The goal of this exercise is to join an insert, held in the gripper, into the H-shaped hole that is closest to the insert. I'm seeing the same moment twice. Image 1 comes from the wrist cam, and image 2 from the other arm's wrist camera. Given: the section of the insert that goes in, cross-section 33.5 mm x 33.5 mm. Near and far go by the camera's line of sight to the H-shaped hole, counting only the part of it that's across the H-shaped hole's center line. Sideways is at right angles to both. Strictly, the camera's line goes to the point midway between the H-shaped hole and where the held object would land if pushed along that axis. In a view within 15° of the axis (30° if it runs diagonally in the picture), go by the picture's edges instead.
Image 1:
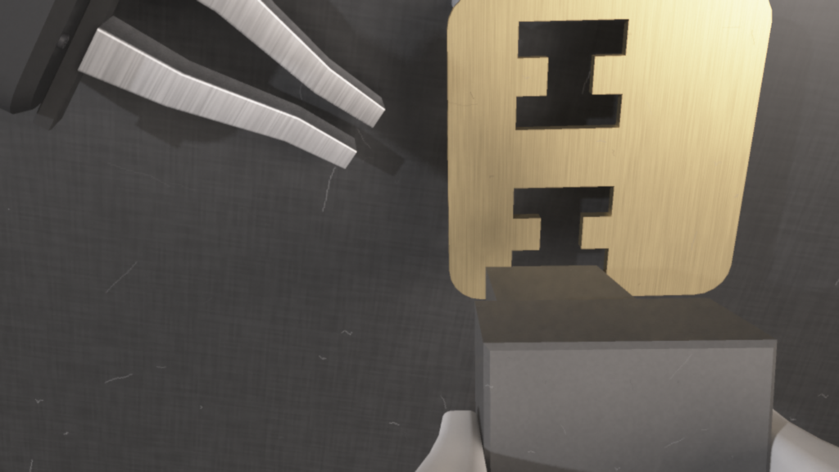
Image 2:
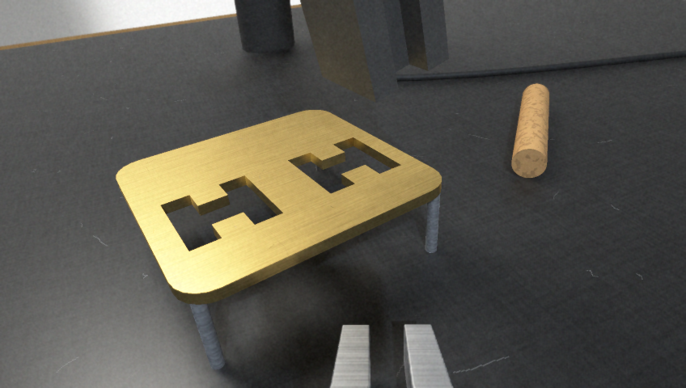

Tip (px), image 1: (540, 319)
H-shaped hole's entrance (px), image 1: (561, 233)
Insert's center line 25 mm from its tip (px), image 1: (554, 345)
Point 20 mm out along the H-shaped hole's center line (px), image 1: (573, 256)
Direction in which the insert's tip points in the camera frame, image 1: [0.03, -0.15, 0.99]
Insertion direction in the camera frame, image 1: [0.00, -0.38, 0.93]
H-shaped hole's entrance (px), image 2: (343, 162)
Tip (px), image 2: (383, 68)
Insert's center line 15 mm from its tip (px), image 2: (375, 29)
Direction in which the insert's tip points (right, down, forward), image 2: [0.23, 0.73, 0.64]
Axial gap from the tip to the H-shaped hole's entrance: 41 mm
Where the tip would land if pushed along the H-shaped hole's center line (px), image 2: (384, 166)
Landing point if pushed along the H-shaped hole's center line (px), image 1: (521, 263)
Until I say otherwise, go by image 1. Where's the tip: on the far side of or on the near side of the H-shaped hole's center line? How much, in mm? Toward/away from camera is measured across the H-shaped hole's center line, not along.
5 mm to the far side
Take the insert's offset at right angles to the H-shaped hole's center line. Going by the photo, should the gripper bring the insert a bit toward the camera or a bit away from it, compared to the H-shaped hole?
A bit toward the camera, 5 mm.
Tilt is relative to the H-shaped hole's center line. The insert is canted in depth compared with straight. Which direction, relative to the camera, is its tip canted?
Away from the camera
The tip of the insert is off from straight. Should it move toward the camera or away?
toward
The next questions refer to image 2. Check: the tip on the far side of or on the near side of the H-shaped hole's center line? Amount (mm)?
5 mm to the near side
